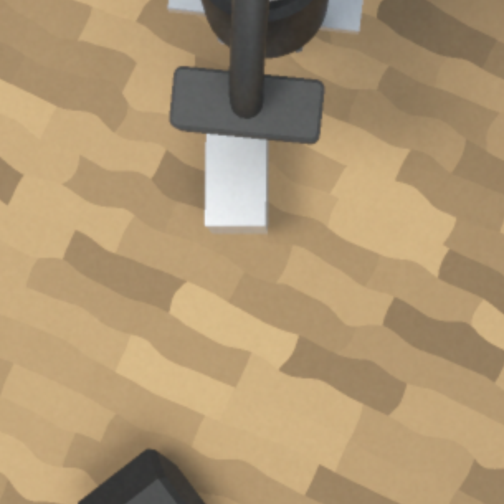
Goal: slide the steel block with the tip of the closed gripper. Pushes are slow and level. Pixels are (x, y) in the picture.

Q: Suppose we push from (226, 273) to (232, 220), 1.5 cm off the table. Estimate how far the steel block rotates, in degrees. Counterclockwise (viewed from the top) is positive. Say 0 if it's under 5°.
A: 0
